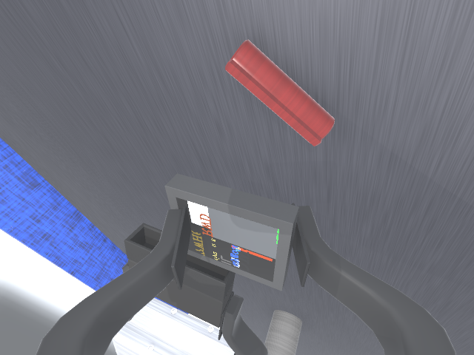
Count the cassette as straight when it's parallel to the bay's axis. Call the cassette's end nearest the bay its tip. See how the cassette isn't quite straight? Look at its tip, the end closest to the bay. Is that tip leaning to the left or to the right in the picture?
Right
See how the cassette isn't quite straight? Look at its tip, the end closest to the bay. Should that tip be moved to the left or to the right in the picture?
Left
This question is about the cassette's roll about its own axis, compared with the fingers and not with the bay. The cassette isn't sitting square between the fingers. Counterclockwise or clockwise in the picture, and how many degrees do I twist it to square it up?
Counterclockwise, 25°
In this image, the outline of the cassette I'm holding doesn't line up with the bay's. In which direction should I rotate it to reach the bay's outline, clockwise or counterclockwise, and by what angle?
Counterclockwise, 2°.
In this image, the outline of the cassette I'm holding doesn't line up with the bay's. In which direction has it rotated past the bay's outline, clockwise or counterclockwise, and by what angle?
Clockwise, 2°.
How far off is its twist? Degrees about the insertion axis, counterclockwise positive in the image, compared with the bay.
-2
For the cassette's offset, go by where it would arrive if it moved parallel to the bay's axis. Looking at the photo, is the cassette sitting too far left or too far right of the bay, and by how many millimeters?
Too far right, 27.9 mm
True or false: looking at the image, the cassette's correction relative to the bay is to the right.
False
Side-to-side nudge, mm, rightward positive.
-27.9 mm
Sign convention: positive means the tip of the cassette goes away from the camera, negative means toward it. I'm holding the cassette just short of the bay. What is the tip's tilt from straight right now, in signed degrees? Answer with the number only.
5
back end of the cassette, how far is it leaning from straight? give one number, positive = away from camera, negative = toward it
-5°
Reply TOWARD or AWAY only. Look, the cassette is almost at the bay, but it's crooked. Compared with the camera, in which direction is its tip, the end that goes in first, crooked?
AWAY
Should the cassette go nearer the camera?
No
